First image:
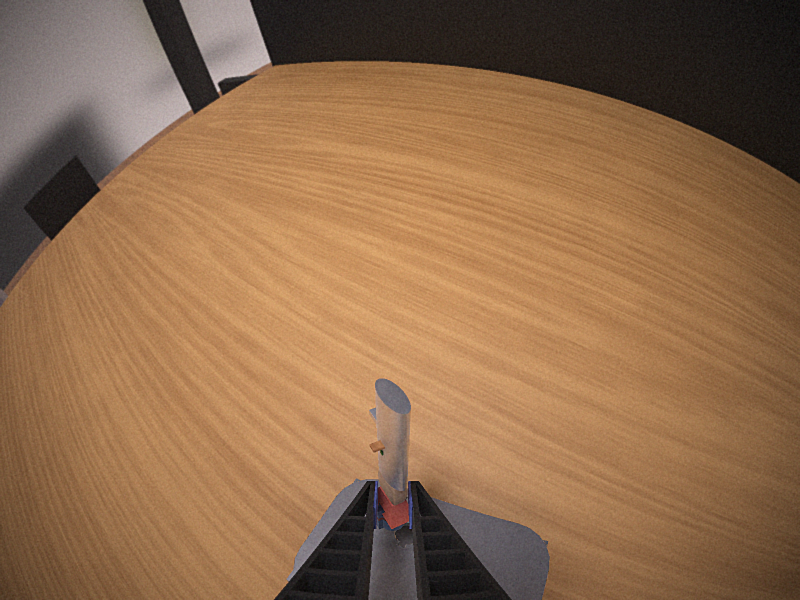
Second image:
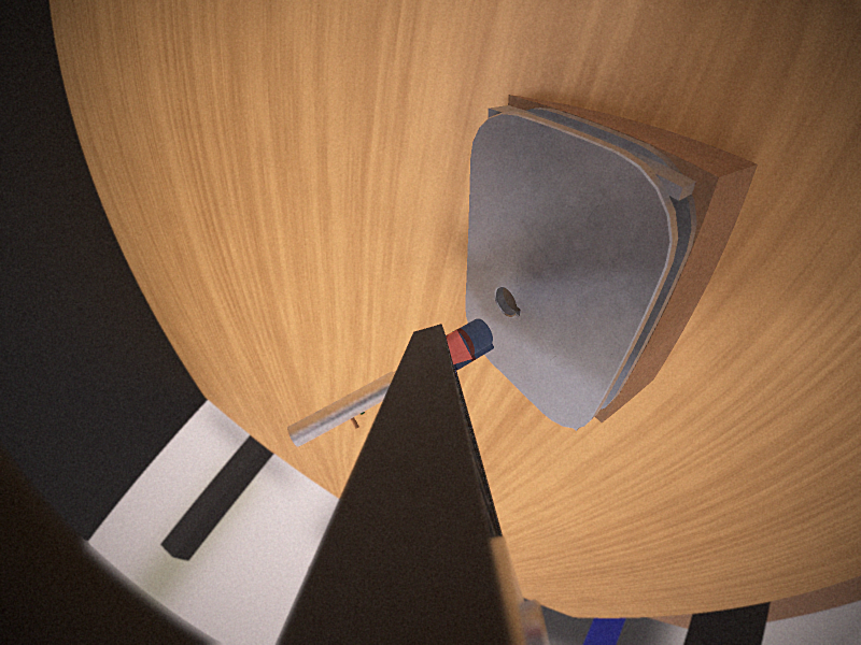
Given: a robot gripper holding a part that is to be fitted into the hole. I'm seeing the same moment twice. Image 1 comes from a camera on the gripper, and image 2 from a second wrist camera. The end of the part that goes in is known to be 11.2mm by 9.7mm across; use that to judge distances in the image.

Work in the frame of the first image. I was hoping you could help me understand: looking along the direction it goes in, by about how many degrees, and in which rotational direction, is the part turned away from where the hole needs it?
38° clockwise
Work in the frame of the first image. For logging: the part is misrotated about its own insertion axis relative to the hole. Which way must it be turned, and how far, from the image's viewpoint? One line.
counterclockwise 38 degrees
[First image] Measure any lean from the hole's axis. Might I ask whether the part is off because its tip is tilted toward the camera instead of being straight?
Yes
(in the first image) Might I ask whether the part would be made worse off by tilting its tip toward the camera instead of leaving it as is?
Yes
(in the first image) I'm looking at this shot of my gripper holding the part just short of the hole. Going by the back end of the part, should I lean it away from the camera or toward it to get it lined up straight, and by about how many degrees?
Toward the camera, 2°
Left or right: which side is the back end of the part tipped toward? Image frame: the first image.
Left
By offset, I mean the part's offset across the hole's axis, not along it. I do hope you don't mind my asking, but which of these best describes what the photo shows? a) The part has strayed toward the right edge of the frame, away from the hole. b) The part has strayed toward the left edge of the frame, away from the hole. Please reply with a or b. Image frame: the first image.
b
